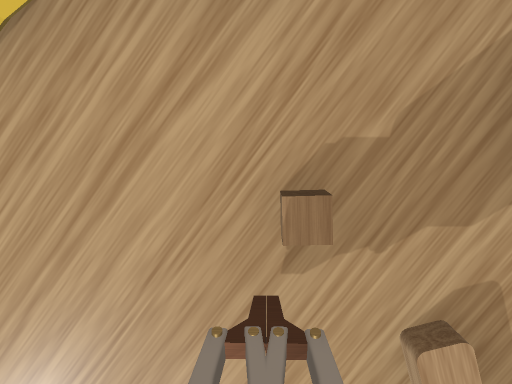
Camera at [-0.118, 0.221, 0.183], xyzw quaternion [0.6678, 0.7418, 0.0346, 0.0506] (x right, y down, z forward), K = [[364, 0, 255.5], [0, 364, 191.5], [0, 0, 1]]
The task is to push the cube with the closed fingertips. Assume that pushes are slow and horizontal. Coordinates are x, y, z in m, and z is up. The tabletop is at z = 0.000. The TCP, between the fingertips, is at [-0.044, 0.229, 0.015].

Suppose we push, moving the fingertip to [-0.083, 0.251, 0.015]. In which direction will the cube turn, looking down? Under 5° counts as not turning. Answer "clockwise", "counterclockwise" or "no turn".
counterclockwise
